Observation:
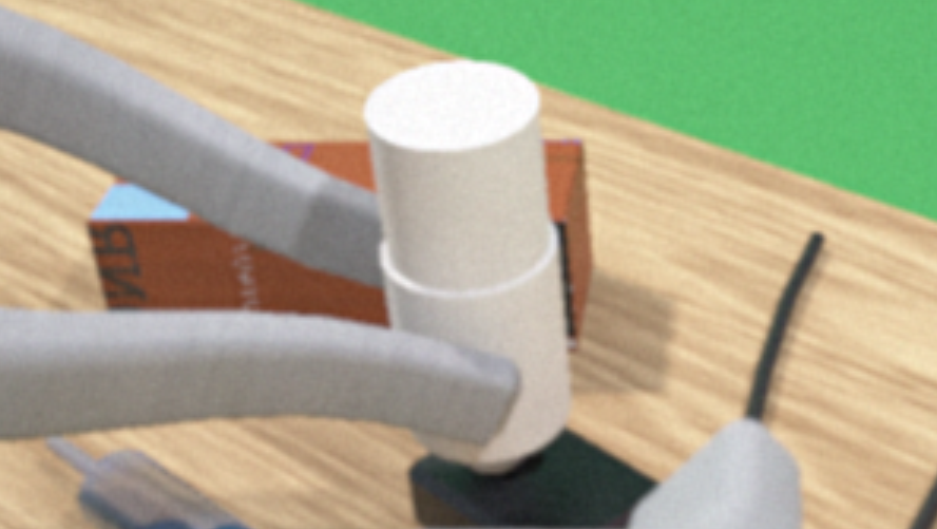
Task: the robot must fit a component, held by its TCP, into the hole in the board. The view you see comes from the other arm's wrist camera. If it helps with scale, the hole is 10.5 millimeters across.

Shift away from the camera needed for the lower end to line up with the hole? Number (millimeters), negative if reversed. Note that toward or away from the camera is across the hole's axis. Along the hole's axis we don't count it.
+0.1

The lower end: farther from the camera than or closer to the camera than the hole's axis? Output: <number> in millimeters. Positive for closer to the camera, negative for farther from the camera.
+0.1

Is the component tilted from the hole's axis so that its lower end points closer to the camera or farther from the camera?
farther

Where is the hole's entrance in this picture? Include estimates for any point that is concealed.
(511, 460)

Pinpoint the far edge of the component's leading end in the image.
(492, 432)

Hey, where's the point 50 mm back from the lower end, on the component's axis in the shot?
(462, 186)

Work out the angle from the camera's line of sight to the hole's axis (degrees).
53°

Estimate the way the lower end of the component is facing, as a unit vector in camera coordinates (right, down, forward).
[0.00, 0.81, 0.59]

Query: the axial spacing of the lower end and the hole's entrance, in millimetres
2.2 mm

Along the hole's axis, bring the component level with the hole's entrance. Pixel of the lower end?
(496, 462)
